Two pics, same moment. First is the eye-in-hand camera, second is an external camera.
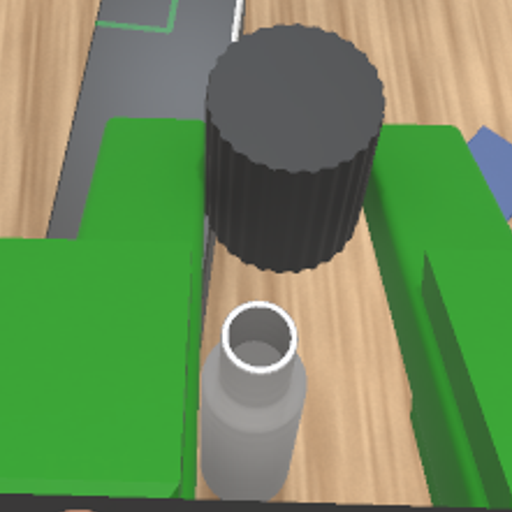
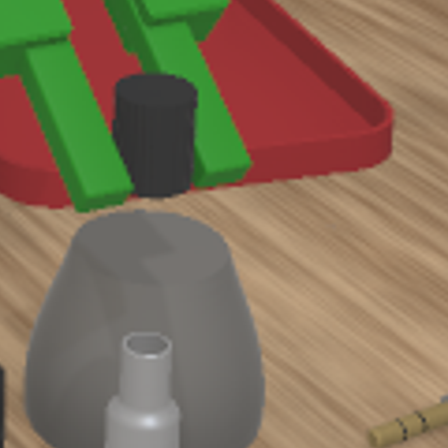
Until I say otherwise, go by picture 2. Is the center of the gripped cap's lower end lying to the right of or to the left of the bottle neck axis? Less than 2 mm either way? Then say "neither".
neither
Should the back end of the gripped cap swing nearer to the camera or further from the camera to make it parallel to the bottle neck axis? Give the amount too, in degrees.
0 deg
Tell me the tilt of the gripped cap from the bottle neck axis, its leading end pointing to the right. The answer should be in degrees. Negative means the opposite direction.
0
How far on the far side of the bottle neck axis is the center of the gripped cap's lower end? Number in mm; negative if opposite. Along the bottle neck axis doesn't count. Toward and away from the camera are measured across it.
0
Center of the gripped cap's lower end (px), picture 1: (281, 202)
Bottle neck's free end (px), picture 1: (259, 336)
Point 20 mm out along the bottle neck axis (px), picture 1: (265, 284)
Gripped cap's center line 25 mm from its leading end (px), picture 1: (295, 94)
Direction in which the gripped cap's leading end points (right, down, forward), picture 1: [0.00, 0.59, 0.80]
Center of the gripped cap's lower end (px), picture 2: (151, 180)
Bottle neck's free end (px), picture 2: (147, 343)
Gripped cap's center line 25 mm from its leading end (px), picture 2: (155, 89)
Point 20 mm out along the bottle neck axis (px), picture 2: (150, 275)
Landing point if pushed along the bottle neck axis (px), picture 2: (143, 343)
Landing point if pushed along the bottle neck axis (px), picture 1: (264, 340)
